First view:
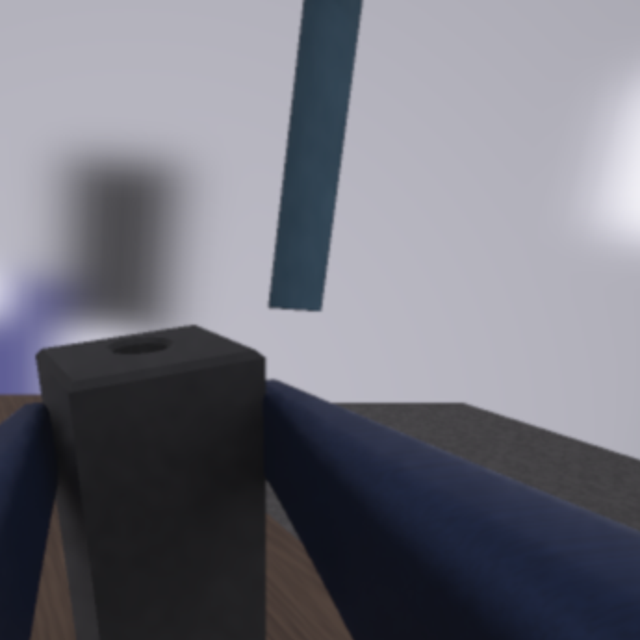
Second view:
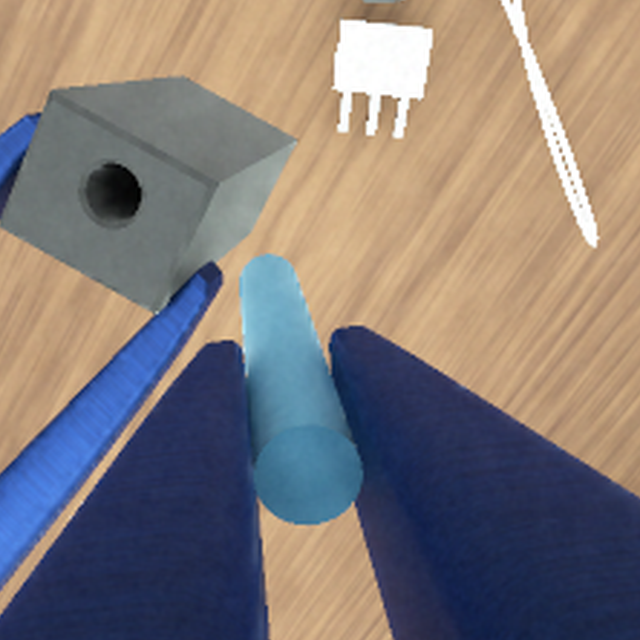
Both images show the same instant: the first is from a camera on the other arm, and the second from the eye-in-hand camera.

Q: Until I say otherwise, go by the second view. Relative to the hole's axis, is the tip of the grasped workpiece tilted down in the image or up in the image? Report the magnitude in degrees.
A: 1° down
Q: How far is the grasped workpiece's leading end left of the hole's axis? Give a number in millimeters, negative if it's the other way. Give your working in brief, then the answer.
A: Tip at (268, 283), hole at (111, 194)
Gap along the axis ≈ 1.9 mm
Pushed straight in, it lands at (270, 280)
Its miss has a component of 157.5 px right
Scale that way ≈ 5.45 px/mm
Offset = 157.5 / 5.45 = 28.9 mm
Answer: -28.9
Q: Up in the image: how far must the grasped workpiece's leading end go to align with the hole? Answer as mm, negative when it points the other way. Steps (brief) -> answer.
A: Tip at (268, 283), hole at (111, 194)
Gap along the axis ≈ 1.9 mm
Pushed straight in, it lands at (270, 280)
Its miss has a component of 80.3 px down in the image
Scale that way ≈ 5.63 px/mm
Offset = 80.3 / 5.63 = 14.3 mm
Answer: +14.3
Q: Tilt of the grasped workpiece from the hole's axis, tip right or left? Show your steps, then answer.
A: Tip at (268, 283)
50 mm back along its center line: (285, 367)
If it were straight, that would be at (195, 369)
The difference has a component of 87.8 px right
At about 7.66 px/mm, that's 87.8 / 7.66 = 11.5 mm
Its tail end leans asin(11.5 / 50) = 13° that way, so its tip points left
Answer: Left
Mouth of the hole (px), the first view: (140, 345)
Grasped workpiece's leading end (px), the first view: (294, 310)
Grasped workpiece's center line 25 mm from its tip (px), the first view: (311, 172)
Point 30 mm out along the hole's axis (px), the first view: (125, 165)
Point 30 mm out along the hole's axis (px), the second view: (44, 221)
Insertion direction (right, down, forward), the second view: [0.21, -0.35, 0.91]
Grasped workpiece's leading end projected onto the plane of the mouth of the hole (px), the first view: (294, 319)
